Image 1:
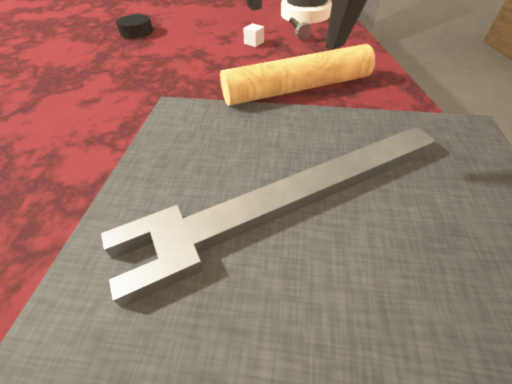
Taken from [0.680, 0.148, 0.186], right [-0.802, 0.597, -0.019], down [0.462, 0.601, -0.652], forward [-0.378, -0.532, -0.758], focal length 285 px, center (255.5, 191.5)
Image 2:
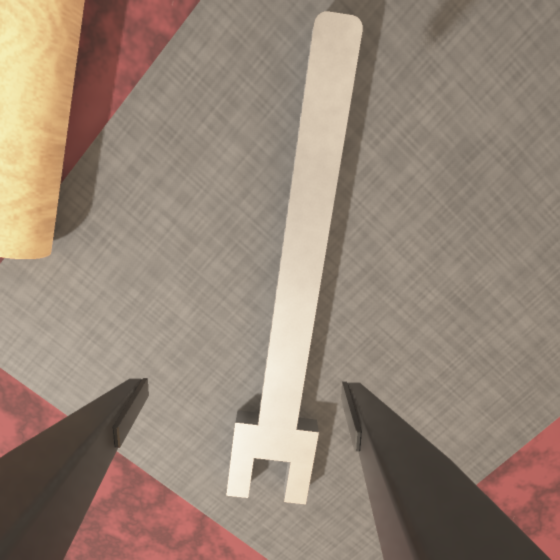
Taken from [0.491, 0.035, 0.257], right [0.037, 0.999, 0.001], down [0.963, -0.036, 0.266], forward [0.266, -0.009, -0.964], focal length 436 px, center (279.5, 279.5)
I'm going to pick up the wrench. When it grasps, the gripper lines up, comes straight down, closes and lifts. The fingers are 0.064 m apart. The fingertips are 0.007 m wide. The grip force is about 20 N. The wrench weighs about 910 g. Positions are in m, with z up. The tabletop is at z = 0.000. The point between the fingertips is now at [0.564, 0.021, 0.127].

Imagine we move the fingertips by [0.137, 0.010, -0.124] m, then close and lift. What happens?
A finger hits the wrench on the way in.

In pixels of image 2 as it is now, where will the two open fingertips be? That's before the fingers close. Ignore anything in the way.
[238, 474] and [331, 476]

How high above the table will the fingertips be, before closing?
0.003 m

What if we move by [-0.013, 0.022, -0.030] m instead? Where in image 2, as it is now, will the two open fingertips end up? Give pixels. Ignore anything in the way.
[223, 317] and [387, 320]

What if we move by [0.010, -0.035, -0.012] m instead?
[64, 398] and [240, 401]

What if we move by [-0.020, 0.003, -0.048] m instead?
[183, 288] and [333, 291]

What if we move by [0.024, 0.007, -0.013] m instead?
[185, 425] and [356, 428]
